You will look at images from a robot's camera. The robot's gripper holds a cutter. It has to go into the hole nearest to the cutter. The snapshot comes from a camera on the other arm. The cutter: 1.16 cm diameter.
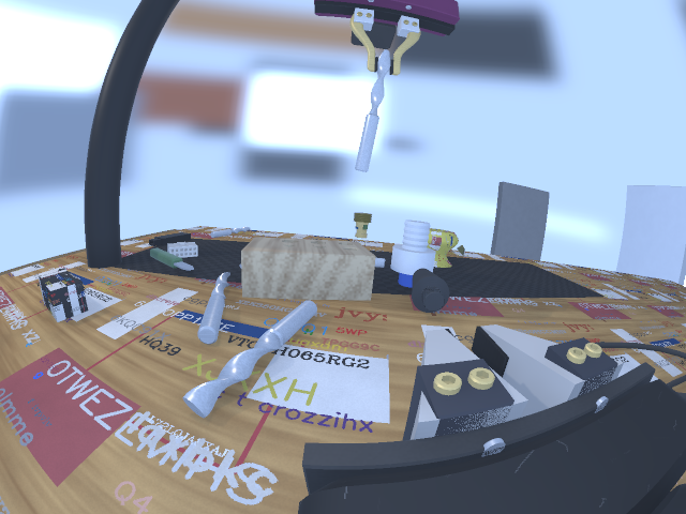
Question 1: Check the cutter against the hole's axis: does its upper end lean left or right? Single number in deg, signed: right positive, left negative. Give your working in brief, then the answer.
Lower end at (361, 171)
50 mm back along its center line: (372, 115)
If it were straight, that would be at (365, 116)
The difference has a component of 7.4 px right
At about 1.16 px/mm, that's 7.4 / 1.16 = 6.4 mm
Its upper end leans asin(6.4 / 50) = 7° that way, so its lower end points left
Answer: 7
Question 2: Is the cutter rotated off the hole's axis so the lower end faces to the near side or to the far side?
Far side
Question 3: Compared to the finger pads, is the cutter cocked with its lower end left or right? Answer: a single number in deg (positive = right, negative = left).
-6
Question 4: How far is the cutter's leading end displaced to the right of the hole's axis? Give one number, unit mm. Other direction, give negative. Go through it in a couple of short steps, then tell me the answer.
Lower end at (361, 171), hole at (350, 248)
Gap along the axis ≈ 68.7 mm
Pushed straight in, it lands at (354, 248)
Its miss has a component of 4.1 px right
Scale that way ≈ 1.13 px/mm
Offset = 4.1 / 1.13 = 3.6 mm
Answer: 3.6
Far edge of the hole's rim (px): (350, 247)
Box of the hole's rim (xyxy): [343, 247, 357, 249]
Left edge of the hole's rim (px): (343, 247)
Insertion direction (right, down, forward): [-0.08, 0.97, 0.22]
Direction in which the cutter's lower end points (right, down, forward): [-0.19, 0.91, 0.37]
